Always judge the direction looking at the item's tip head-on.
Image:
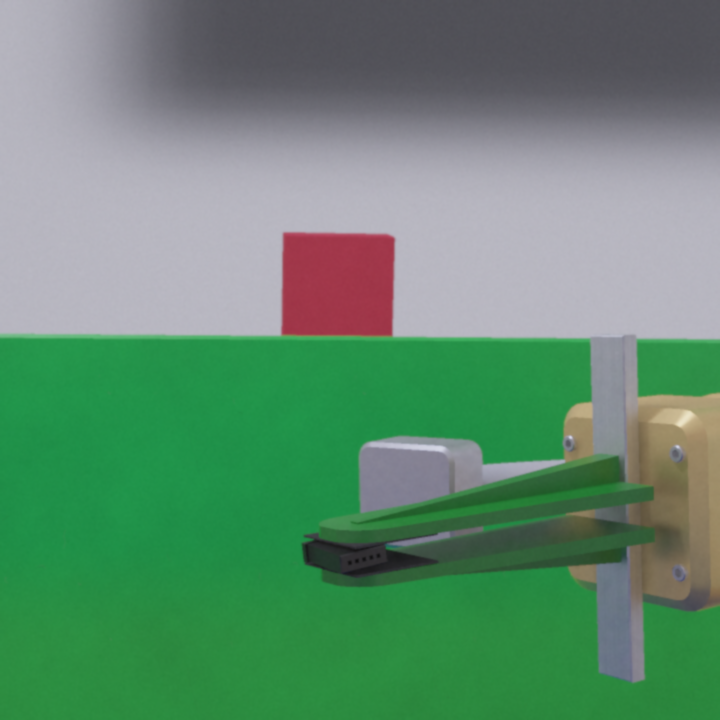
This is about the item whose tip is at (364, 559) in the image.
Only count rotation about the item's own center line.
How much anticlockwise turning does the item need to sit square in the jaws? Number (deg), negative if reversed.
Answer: -5
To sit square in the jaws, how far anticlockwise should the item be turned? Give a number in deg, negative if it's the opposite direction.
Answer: -5
